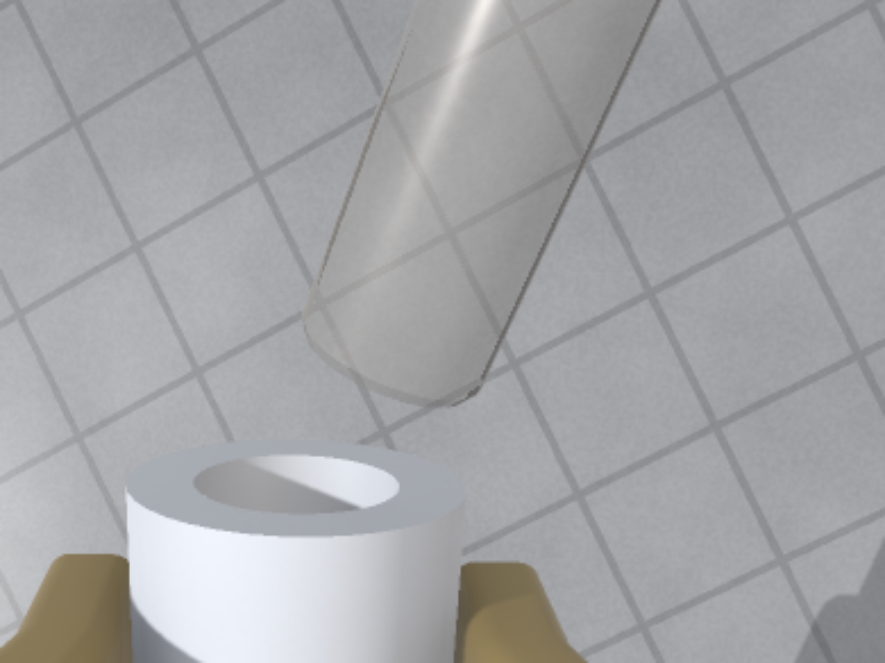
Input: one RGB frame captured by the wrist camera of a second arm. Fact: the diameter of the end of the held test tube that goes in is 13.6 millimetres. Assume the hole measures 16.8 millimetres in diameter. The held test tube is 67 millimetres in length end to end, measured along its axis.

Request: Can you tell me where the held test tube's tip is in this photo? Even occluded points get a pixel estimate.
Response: [387, 361]
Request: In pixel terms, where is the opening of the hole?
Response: [296, 482]
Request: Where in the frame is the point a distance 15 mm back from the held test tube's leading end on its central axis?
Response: [474, 152]
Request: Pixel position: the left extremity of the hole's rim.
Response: [194, 479]
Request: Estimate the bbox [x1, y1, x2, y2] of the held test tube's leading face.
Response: [306, 318, 466, 407]
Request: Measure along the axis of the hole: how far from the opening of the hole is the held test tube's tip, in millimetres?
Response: 12.0 mm
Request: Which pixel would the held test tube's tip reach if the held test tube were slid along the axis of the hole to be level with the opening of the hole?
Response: [379, 524]
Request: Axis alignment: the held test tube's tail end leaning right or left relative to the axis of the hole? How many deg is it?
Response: 19 degrees right
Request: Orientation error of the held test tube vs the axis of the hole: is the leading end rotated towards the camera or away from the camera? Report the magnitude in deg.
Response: 12 degrees away
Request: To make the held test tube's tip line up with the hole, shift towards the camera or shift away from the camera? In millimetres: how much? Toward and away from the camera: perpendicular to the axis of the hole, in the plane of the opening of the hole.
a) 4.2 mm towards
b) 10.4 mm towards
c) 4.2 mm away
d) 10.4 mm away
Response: d
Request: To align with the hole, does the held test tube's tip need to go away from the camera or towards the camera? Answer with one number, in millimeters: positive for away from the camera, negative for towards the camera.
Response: 10.4
